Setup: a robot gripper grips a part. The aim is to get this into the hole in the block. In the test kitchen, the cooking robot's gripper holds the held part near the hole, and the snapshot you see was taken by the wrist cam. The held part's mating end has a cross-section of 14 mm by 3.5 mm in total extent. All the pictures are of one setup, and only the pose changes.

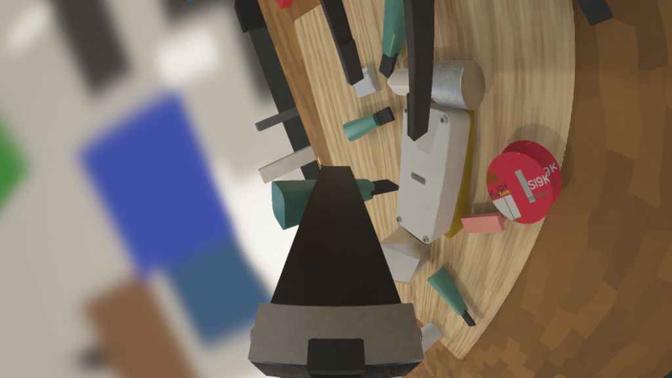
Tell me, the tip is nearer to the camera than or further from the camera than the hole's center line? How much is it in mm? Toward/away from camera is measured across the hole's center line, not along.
Further, 3.2 mm
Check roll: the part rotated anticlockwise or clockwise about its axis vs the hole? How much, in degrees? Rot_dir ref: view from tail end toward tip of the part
0 degrees
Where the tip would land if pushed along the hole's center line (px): (414, 176)

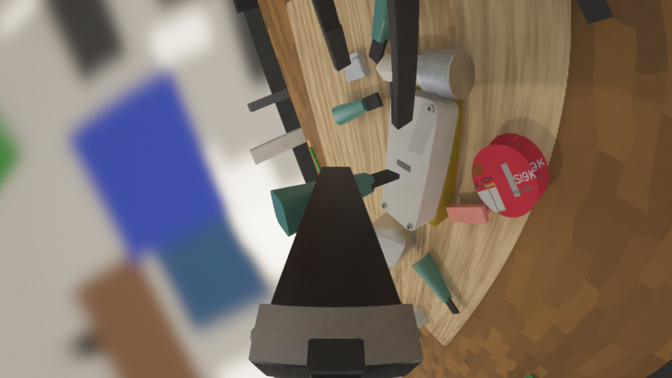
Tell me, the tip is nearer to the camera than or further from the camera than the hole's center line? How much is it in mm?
Nearer, 4.3 mm
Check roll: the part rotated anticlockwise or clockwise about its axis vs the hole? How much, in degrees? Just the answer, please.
Anticlockwise, 8 degrees
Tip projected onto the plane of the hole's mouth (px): (408, 168)

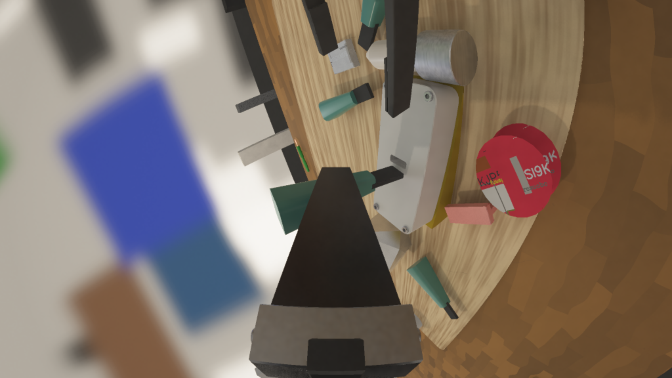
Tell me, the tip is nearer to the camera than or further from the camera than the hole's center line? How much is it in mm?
Further, 2.5 mm
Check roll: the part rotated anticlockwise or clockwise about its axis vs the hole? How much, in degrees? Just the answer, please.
Clockwise, 1 degree
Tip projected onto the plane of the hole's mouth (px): (398, 171)

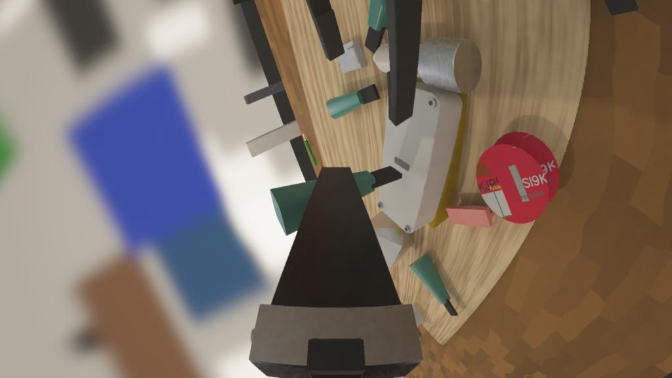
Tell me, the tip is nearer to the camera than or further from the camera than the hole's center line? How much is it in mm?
Further, 1.6 mm
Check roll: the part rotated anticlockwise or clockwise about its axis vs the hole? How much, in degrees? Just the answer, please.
Anticlockwise, 1 degree
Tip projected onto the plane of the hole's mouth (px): (402, 169)

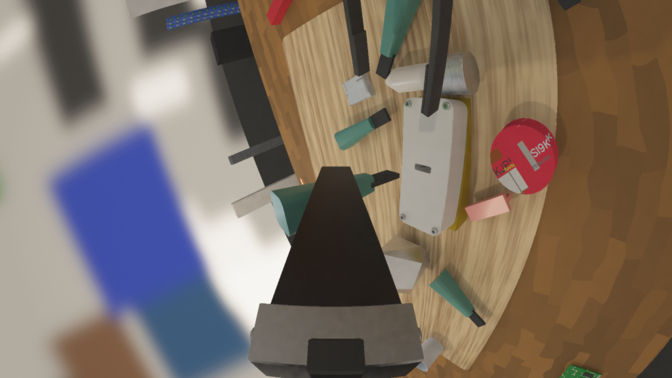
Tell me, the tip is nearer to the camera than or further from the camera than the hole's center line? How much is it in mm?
Further, 5.4 mm
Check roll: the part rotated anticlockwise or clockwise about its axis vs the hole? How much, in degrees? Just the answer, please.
Anticlockwise, 2 degrees
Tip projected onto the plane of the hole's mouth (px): (416, 167)
